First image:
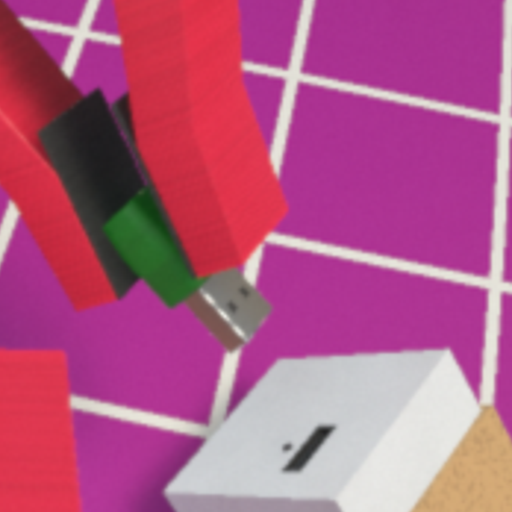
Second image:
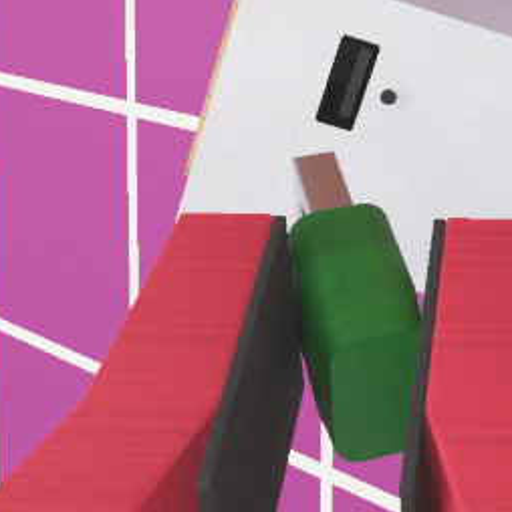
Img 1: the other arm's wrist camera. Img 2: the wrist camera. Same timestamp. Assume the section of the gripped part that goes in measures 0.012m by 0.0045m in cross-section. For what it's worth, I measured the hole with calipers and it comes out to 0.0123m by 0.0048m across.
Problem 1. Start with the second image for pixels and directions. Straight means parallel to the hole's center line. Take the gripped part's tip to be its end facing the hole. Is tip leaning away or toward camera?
toward

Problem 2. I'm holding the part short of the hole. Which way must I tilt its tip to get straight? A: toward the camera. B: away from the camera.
B

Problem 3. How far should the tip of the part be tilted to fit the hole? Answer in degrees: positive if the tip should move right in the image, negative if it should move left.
+19°

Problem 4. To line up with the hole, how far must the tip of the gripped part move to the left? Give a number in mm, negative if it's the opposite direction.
-0.4

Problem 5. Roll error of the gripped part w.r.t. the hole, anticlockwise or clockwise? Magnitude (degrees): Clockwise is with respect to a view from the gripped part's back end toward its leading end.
anticlockwise, 19°

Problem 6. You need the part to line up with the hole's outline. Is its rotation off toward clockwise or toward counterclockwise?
It's off toward counterclockwise.

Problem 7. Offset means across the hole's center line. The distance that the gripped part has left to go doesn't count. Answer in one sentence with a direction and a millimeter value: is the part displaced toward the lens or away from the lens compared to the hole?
It is displaced 2.3 mm away from the lens.

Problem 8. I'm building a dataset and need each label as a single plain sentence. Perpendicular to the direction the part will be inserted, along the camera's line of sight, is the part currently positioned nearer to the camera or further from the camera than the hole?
It is positioned further from the camera.

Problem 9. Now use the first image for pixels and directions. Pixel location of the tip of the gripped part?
(252, 331)

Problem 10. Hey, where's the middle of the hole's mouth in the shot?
(309, 448)

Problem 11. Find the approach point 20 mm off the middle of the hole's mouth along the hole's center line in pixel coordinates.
(254, 358)

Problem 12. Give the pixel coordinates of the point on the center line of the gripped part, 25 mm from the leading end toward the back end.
(151, 220)

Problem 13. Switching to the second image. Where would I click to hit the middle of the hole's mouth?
(347, 83)

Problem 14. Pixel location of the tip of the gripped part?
(316, 199)

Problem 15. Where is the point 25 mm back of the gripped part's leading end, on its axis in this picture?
(369, 362)

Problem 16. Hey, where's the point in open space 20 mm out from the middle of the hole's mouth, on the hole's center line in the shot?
(328, 164)

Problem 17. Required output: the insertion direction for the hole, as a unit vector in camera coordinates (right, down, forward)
[-0.03, -0.41, 0.91]

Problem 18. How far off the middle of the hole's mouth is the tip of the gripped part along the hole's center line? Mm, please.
23.8 mm

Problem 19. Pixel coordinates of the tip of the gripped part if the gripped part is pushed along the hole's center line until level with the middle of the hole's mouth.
(340, 99)

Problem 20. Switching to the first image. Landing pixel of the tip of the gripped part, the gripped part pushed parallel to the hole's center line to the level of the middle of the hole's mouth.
(317, 439)

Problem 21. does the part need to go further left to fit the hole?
yes

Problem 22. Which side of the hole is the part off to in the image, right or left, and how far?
Right, 2.0 mm
